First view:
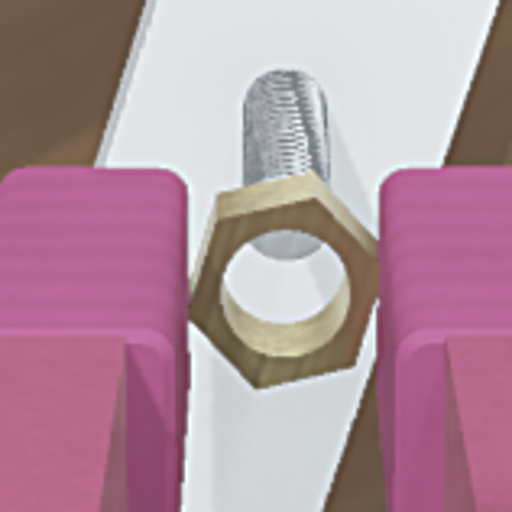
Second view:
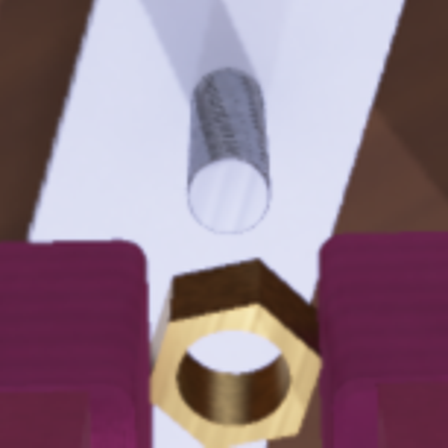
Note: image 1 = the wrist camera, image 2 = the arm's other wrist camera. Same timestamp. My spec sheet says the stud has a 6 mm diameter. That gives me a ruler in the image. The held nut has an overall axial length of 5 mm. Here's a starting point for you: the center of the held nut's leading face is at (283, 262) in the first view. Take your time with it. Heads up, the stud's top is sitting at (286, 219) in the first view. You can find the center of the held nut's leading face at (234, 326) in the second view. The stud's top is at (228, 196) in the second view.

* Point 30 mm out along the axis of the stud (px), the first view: (290, 506)
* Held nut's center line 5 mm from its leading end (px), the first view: (285, 293)
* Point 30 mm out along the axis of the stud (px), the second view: (229, 431)
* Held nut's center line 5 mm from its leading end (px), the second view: (233, 378)
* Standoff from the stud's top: 12 mm
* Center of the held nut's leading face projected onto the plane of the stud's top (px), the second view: (233, 242)
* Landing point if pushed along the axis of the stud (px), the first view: (282, 168)

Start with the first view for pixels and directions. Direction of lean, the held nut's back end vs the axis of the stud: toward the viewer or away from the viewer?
Toward

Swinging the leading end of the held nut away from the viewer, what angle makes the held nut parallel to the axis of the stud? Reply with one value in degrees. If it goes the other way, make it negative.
-9

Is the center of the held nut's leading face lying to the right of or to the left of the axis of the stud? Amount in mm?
0 mm

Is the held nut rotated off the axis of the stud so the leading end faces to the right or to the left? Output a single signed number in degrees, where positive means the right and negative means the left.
-1

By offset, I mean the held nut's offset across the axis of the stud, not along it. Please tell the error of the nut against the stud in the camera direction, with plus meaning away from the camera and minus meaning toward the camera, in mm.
-3 mm

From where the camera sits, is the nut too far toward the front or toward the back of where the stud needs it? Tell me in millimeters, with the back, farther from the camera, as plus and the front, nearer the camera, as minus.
-3 mm
